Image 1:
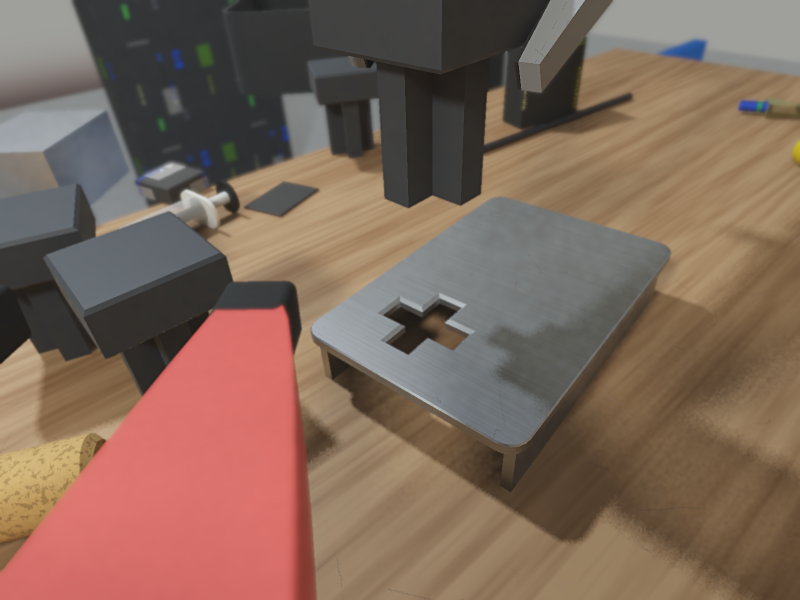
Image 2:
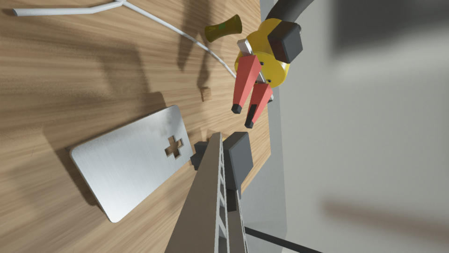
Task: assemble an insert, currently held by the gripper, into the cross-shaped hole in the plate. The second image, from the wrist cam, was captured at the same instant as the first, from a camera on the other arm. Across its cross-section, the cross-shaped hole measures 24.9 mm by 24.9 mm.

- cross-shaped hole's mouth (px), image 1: (425, 321)
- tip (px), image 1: (430, 185)
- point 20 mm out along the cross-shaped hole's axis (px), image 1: (423, 262)
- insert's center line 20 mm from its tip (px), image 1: (430, 102)
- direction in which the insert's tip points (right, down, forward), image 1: [0.04, 0.79, 0.61]
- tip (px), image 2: (199, 154)
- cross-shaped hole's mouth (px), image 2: (174, 147)
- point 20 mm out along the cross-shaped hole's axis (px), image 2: (188, 148)
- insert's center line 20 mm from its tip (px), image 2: (216, 156)
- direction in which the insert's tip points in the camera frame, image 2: [-0.85, 0.00, 0.53]
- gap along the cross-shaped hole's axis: 39 mm
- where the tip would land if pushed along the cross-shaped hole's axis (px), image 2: (171, 151)
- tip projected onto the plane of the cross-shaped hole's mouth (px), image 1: (432, 308)

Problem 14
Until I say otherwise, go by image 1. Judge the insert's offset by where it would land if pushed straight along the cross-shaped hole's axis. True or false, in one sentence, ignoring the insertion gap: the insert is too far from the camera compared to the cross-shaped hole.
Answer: True, it is too far from the camera.

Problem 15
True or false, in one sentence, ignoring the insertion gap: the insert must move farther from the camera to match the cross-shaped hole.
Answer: False, it must not move farther from the camera.

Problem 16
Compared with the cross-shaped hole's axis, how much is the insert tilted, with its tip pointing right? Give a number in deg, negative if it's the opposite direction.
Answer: -1

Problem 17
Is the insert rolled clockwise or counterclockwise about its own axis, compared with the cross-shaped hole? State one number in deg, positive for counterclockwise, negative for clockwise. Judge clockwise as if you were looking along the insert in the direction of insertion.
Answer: -4

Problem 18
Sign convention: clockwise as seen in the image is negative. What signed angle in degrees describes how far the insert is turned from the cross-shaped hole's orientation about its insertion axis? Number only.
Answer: -4

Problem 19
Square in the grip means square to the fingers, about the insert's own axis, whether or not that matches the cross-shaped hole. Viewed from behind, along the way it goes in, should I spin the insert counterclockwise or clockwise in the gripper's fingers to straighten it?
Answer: counterclockwise

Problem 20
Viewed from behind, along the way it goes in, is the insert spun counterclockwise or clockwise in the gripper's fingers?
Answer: clockwise

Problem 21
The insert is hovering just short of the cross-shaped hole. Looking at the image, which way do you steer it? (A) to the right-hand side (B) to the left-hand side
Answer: B

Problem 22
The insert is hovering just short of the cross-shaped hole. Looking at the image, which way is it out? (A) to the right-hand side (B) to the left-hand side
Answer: A

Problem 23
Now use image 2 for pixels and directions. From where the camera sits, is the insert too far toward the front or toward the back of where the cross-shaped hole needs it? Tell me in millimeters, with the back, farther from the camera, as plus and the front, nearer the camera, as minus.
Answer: -4 mm

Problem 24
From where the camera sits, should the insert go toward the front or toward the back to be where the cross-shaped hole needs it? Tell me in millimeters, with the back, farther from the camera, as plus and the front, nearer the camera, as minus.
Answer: +4 mm
